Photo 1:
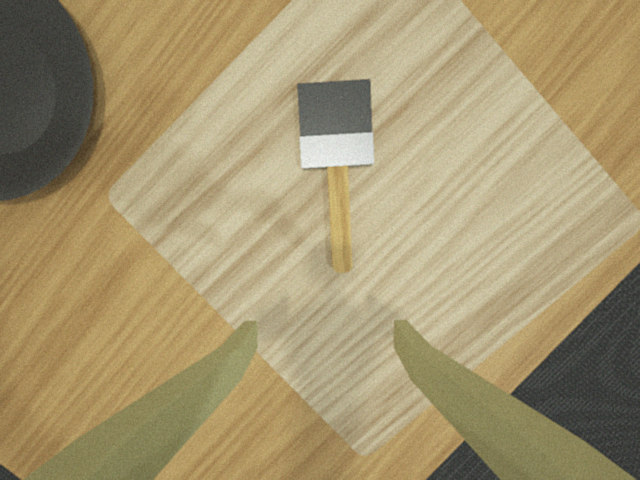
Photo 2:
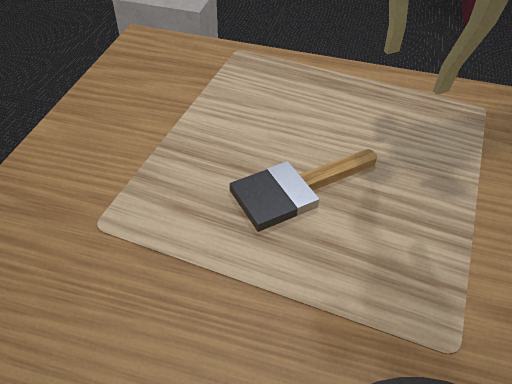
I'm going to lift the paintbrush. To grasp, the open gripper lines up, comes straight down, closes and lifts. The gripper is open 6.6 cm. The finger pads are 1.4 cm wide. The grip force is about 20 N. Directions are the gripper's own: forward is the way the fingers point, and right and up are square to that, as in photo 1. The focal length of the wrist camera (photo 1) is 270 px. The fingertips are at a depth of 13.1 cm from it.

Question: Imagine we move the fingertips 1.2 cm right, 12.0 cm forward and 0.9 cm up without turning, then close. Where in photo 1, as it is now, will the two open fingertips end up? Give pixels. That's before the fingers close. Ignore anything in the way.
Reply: (302, 268) and (373, 268)

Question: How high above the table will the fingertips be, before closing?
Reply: 0.7 cm

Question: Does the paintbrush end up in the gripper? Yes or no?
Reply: Yes

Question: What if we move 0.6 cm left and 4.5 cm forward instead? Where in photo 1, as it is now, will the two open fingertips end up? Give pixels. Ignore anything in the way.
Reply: (265, 304) and (366, 304)

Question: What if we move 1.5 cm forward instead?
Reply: (263, 322) and (385, 322)
